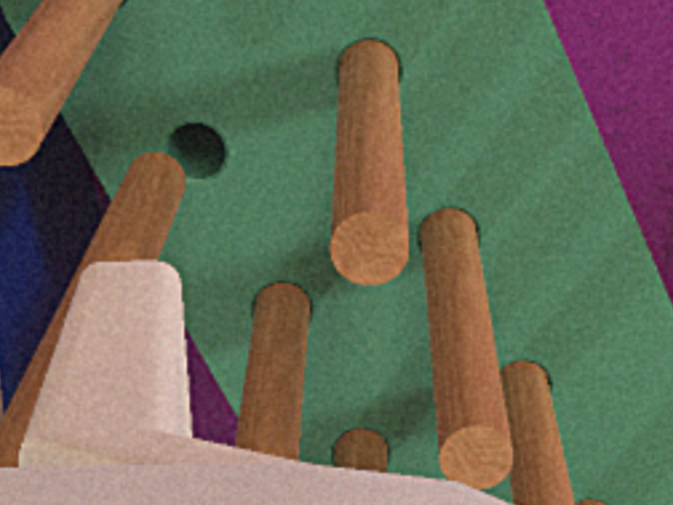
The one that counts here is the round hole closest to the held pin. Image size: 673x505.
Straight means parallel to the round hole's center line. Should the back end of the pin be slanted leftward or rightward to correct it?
It should be slanted rightward.
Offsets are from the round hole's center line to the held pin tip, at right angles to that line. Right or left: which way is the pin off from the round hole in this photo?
It's off to the left.
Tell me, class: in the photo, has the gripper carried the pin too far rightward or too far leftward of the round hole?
It has carried it too far leftward.
